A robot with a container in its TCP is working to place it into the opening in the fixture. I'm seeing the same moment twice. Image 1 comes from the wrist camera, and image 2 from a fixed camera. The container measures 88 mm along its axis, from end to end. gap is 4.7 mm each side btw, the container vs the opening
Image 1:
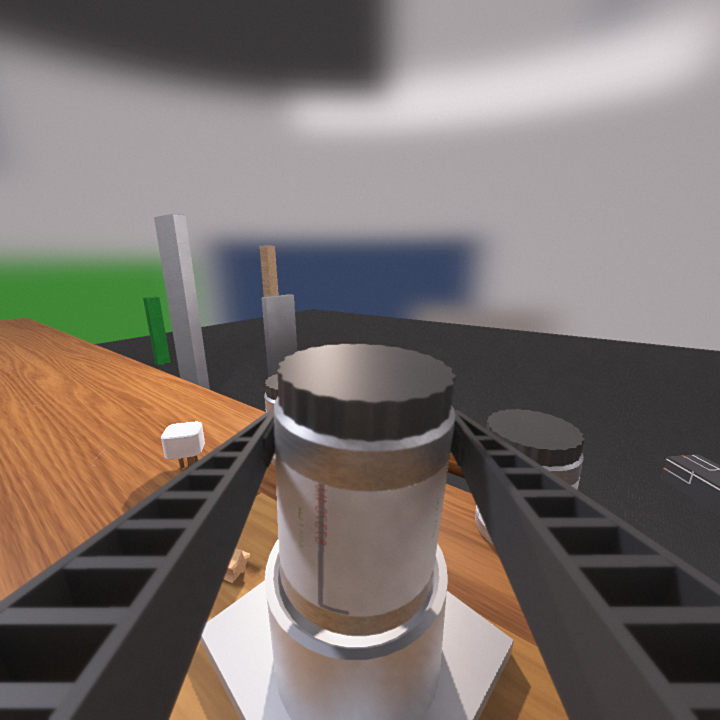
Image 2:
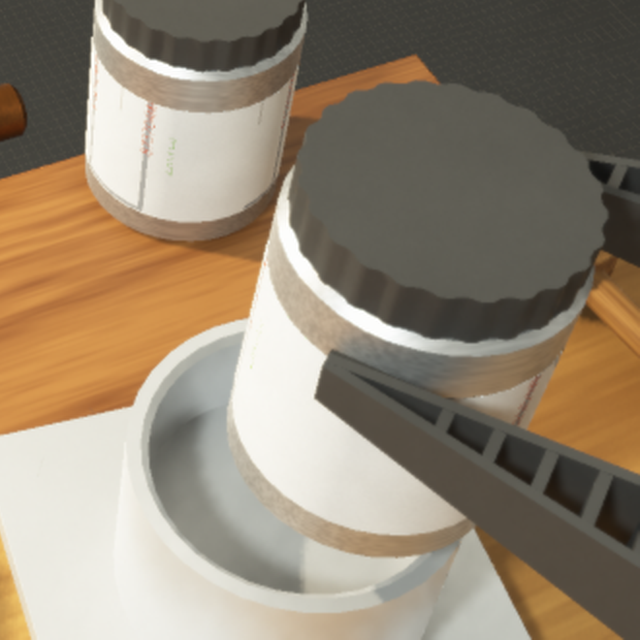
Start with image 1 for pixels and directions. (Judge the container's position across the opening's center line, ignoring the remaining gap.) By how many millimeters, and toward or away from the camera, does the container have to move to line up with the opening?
13 mm away from the camera.

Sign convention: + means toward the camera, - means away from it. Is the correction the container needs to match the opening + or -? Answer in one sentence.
The correction is -.

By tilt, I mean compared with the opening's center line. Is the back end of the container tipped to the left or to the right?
right

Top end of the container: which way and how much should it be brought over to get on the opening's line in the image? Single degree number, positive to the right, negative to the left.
-3°
